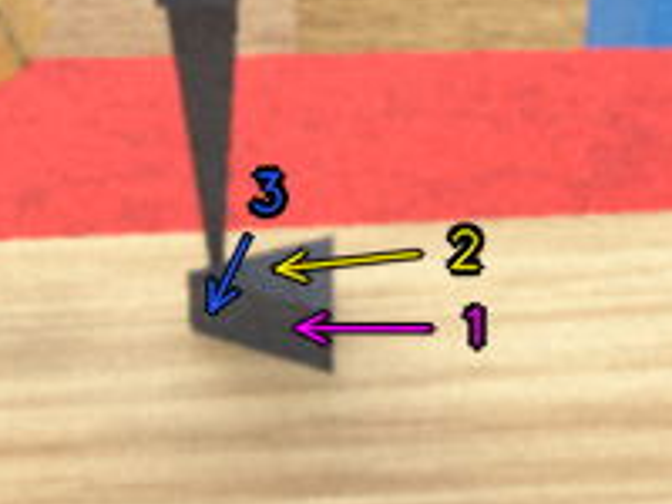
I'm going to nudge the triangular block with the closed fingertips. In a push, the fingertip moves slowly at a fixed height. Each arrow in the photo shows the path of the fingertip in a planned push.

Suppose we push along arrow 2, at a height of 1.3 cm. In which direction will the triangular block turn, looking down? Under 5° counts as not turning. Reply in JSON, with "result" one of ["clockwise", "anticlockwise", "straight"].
{"result": "anticlockwise"}
